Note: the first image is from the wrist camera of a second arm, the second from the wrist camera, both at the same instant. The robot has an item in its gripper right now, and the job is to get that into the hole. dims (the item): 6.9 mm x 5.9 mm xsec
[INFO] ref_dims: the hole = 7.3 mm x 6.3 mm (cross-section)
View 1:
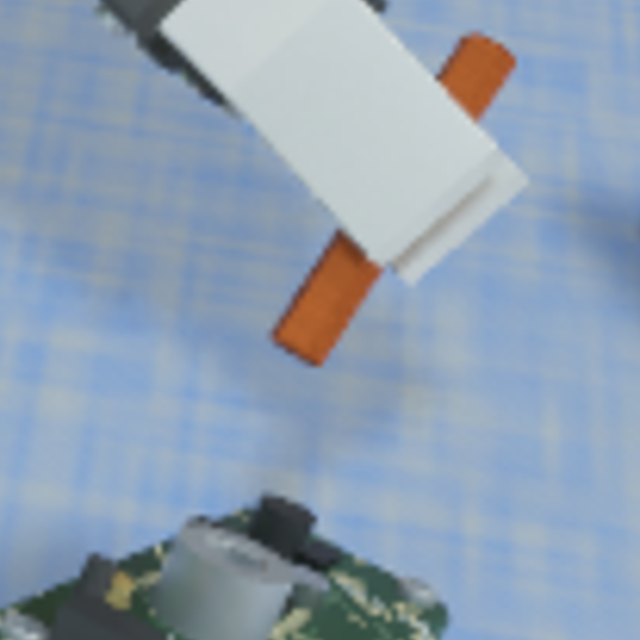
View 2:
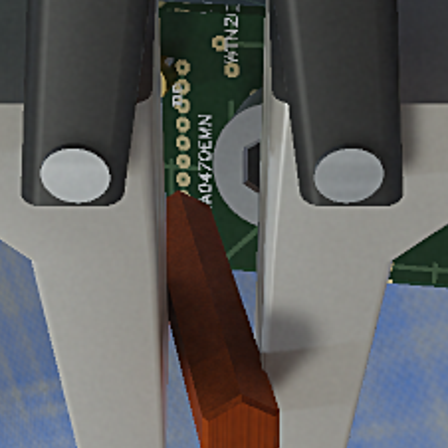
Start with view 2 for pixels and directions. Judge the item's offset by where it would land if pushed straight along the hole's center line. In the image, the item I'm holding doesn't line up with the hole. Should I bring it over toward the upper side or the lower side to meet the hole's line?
lower
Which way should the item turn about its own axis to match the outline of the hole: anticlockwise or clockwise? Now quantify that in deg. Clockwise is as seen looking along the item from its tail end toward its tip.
0°
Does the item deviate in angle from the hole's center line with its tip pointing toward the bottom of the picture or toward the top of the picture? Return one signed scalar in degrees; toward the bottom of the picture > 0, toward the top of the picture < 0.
-4
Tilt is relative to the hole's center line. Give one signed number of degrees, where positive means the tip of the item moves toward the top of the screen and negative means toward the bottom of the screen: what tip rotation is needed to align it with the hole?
-4
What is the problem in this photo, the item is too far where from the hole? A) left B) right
A
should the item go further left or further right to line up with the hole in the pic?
further right
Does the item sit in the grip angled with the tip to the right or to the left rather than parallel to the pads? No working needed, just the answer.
left
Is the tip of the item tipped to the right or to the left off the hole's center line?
left
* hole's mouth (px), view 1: [237, 554]
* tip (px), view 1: [292, 353]
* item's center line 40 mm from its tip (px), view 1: [491, 46]
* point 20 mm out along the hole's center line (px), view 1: [305, 397]
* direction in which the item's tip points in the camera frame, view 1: [-0.54, 0.84, 0.01]
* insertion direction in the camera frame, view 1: [-0.33, 0.89, 0.30]
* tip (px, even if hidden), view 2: [178, 221]
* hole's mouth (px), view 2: [275, 167]
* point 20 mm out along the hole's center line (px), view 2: [237, 228]
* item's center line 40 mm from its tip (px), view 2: [241, 435]
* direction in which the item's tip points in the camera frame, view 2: [-0.14, -0.58, 0.80]
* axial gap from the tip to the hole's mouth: 25.0 mm
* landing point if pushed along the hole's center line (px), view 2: [232, 146]
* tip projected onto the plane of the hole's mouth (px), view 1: [206, 553]
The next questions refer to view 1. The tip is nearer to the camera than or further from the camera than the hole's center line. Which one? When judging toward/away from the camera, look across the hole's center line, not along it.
nearer
